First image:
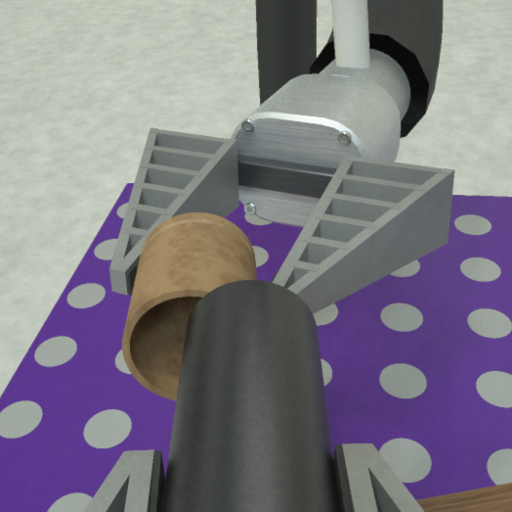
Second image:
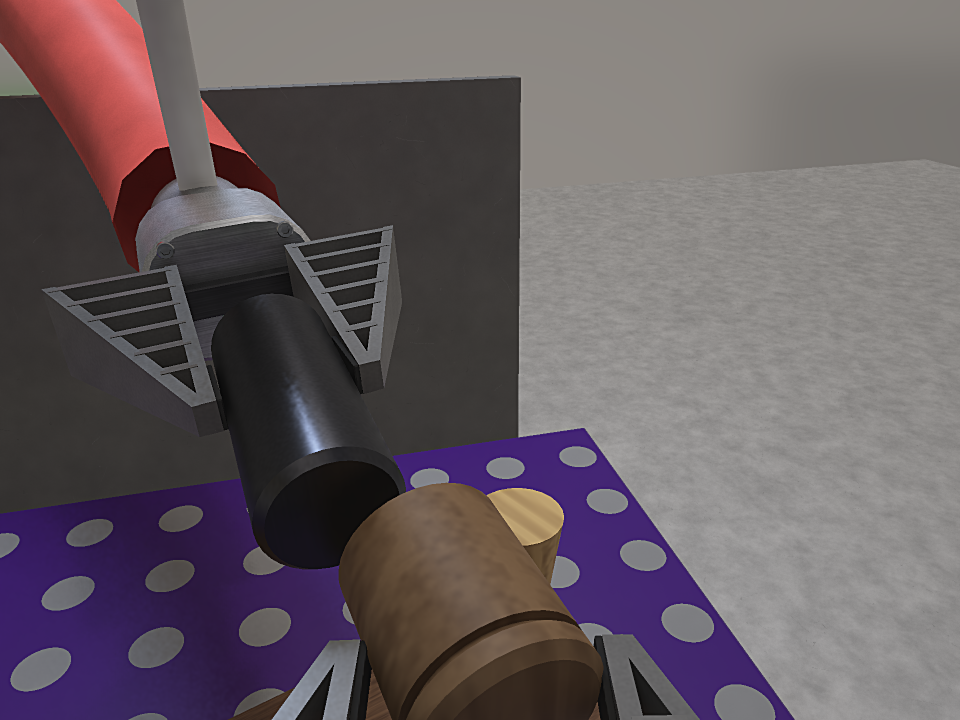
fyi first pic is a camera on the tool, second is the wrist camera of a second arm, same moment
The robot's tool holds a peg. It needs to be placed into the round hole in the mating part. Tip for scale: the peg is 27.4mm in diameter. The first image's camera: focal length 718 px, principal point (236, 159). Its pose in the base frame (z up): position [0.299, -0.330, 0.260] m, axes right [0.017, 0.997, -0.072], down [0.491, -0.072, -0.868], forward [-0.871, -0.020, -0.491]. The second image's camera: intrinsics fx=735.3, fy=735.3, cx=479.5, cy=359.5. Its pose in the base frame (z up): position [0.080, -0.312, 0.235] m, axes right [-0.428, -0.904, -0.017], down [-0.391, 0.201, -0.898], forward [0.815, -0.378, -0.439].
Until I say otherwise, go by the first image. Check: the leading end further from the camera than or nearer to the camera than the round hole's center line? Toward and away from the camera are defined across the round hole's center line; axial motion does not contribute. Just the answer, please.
nearer
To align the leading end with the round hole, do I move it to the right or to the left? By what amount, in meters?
0.013 m left
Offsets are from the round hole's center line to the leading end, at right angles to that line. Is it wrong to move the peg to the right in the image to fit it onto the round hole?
Yes
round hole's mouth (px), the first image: (191, 348)
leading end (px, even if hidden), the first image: (251, 330)
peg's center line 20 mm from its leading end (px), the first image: (251, 397)
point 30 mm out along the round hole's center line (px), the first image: (184, 452)
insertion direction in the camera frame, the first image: [-0.01, -0.40, 0.92]
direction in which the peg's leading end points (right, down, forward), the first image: [0.02, -0.41, 0.91]
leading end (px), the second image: (334, 516)
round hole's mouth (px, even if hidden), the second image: (422, 552)
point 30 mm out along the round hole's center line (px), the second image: (370, 456)
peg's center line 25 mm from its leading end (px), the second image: (304, 436)
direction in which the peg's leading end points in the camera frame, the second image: [0.40, 0.48, -0.78]
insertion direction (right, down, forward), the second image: [0.43, 0.48, -0.77]
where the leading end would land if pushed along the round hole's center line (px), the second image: (344, 540)
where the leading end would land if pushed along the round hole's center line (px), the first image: (250, 312)
